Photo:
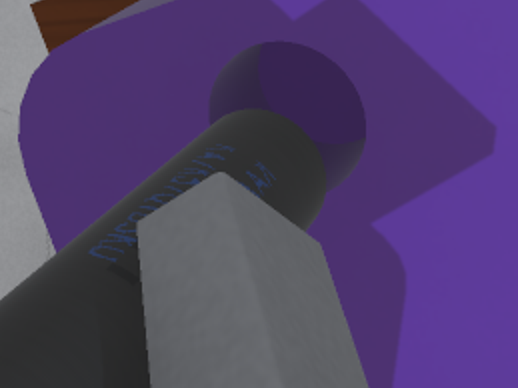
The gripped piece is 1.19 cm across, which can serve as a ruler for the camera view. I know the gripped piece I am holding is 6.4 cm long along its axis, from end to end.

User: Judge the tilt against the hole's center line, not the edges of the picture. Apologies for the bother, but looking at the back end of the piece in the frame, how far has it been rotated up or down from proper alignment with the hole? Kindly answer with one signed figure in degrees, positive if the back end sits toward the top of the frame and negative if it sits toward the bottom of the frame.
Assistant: +2°

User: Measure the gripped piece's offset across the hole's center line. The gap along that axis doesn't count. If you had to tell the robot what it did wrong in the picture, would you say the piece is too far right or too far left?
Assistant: I'd say it's too far right.

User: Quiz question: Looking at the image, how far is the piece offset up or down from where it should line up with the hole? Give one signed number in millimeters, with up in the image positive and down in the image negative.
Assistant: -2 mm
